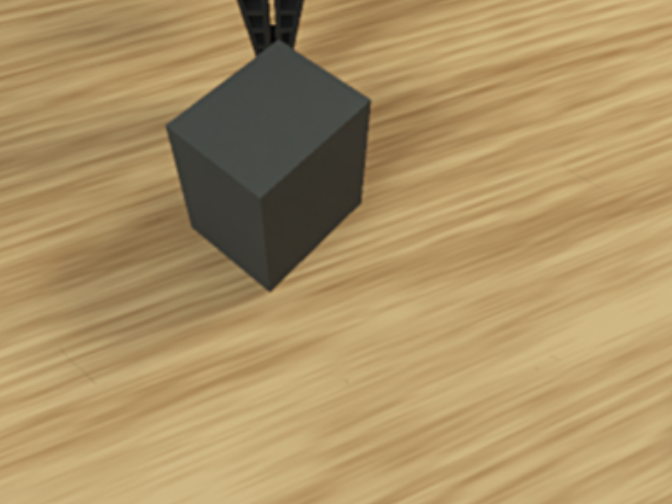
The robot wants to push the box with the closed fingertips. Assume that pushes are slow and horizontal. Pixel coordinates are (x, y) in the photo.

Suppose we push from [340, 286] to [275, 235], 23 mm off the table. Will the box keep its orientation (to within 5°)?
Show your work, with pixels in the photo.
In the photo, it goes mostly left.
The center of mass is at [274, 168]. Projected to the push's height, it's at [276, 191].
The push's line passes below the center of mass.
Pushing left, below the center of mass, turns it clockwise.
Answer: No
